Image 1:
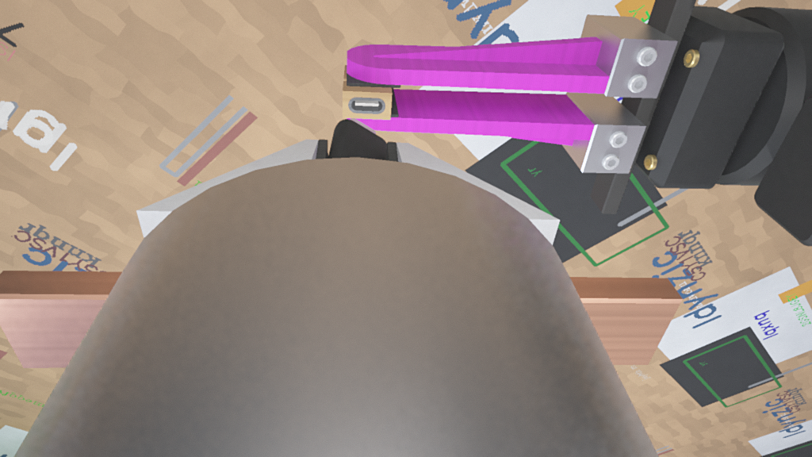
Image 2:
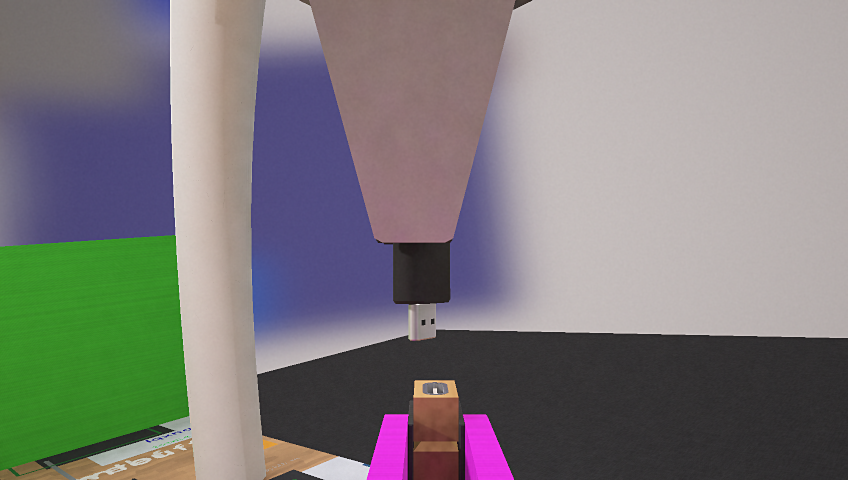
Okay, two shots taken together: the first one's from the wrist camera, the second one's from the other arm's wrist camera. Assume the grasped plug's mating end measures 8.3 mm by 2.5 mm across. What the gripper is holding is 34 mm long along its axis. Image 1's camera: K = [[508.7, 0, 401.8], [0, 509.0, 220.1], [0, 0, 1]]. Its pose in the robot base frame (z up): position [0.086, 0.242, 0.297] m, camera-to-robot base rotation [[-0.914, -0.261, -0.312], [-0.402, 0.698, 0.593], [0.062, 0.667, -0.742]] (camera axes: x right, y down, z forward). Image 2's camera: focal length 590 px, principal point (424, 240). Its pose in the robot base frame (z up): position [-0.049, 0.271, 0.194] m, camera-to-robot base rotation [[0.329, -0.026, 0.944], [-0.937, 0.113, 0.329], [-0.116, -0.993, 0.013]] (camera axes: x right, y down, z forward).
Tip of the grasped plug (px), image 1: (362, 127)
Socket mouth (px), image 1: (366, 105)
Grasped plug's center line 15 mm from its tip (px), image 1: (359, 153)
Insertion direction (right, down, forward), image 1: [-0.06, -0.58, 0.81]
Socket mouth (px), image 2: (435, 388)
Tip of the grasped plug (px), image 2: (422, 338)
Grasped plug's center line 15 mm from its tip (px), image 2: (422, 262)
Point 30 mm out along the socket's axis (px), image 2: (435, 233)
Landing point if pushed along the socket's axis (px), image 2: (422, 387)
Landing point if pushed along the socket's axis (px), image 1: (362, 113)
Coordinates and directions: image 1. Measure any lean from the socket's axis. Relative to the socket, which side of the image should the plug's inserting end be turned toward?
Left
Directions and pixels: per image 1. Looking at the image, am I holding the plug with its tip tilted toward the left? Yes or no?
No
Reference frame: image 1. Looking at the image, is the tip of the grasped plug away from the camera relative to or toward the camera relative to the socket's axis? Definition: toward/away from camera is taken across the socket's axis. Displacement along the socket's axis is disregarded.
Away
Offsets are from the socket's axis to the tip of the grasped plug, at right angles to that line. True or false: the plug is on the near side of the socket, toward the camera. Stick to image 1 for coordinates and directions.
False
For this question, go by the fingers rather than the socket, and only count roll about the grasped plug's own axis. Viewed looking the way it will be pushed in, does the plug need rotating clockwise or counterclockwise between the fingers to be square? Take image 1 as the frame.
counterclockwise
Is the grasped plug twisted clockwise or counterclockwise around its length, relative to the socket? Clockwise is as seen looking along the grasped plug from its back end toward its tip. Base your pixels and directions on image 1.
Clockwise
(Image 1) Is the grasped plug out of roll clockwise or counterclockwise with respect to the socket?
Clockwise
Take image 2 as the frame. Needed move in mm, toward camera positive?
1.2 mm
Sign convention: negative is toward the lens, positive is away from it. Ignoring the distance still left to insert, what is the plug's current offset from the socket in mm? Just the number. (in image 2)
1.2
